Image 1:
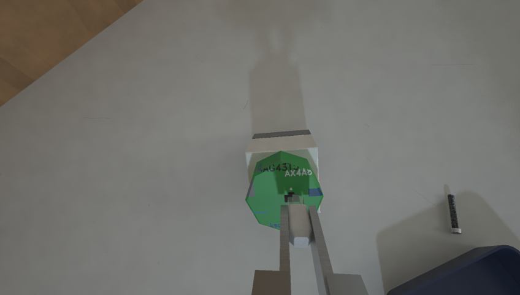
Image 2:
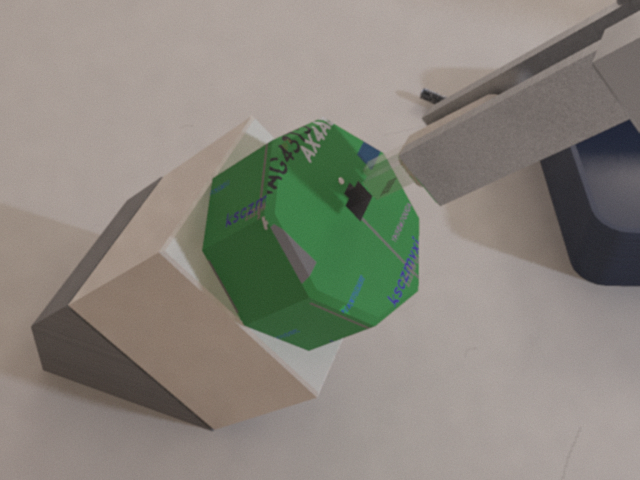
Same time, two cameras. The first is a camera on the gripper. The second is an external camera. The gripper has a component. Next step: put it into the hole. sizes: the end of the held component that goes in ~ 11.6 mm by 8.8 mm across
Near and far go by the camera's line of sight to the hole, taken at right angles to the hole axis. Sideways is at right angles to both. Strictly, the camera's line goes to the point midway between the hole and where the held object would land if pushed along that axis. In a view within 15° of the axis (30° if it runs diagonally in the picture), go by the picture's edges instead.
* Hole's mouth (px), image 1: (291, 198)
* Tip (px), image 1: (295, 200)
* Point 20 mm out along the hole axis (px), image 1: (292, 211)
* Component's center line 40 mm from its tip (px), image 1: (299, 233)
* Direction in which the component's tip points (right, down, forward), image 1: [0.07, -0.30, 0.95]
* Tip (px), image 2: (376, 180)
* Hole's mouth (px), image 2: (359, 200)
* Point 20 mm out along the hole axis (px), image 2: (408, 175)
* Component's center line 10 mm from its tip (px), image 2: (401, 168)
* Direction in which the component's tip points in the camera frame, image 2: [-0.69, 0.31, 0.65]
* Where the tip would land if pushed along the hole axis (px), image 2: (357, 190)
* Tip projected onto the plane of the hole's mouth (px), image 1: (294, 195)
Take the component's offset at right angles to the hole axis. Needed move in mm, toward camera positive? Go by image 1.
-2 mm
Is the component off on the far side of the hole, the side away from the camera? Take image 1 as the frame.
No
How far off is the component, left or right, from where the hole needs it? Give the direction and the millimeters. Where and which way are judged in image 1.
3 mm right
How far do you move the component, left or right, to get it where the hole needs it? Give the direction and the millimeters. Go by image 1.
3 mm left
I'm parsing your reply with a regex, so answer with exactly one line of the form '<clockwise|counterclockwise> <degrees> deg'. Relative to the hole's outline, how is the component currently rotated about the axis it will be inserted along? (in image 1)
clockwise 4.3 deg
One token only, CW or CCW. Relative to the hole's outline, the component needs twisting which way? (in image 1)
CCW
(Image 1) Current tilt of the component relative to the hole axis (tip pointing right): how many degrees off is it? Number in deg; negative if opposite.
-1.0
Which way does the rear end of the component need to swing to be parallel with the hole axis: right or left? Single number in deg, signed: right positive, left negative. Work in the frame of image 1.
-1.0
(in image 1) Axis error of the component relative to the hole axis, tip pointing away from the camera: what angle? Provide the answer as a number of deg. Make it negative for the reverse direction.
-2.1
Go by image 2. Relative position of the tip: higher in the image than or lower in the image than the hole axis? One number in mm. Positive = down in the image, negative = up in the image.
-3
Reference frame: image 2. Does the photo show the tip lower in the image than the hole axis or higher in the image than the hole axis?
Higher
